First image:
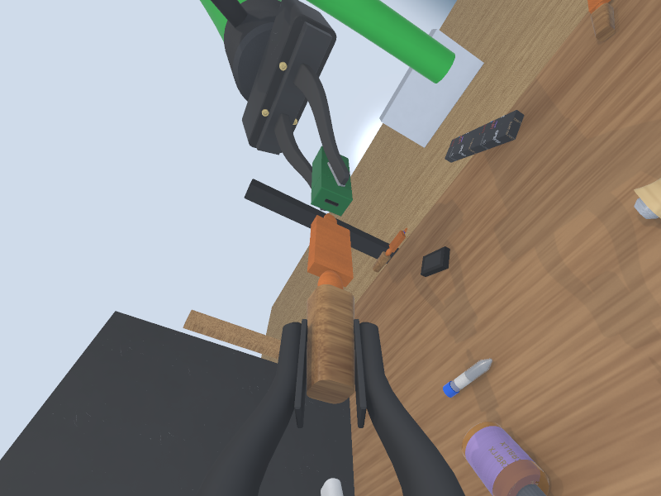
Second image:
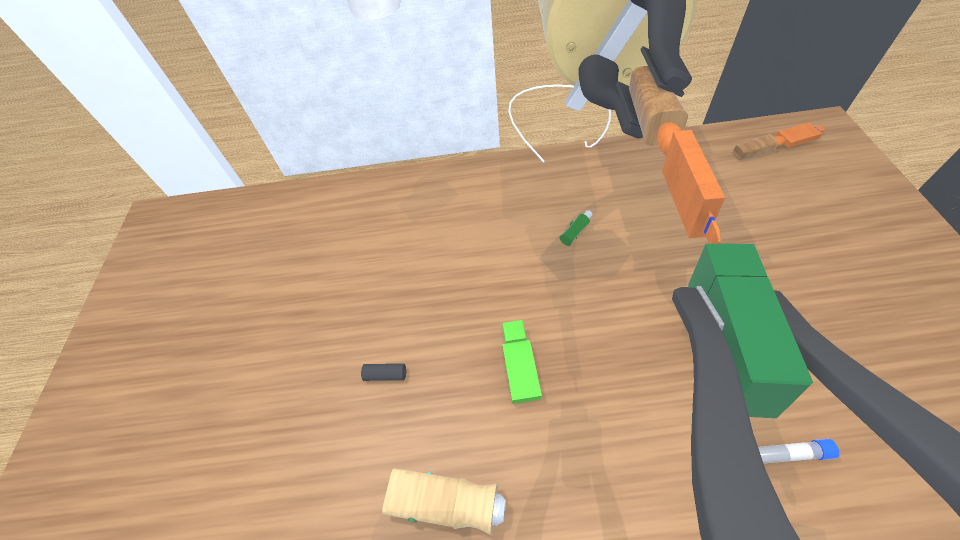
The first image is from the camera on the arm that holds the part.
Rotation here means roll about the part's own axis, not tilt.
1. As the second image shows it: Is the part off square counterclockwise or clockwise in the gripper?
counterclockwise

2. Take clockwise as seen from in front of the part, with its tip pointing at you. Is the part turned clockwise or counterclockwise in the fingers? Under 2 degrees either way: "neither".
counterclockwise
